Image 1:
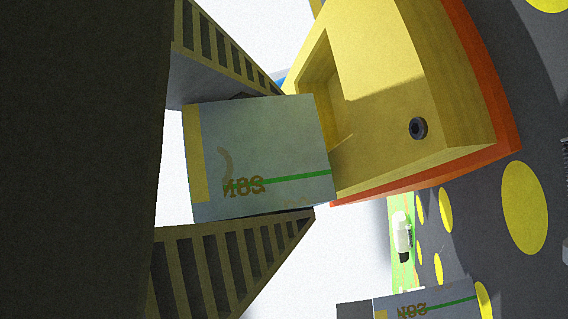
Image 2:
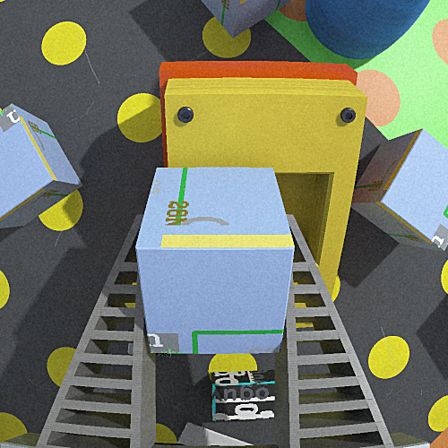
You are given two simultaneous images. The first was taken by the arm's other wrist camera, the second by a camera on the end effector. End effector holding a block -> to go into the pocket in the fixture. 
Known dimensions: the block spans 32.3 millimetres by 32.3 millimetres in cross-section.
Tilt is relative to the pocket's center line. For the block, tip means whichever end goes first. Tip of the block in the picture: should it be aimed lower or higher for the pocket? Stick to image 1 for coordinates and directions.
lower

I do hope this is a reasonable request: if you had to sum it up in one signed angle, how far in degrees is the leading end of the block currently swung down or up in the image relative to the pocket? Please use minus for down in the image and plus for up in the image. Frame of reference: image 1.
+3°

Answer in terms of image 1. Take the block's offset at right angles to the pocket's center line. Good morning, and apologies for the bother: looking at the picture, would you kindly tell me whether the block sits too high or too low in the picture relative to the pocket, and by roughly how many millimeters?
Too low, by 19 mm
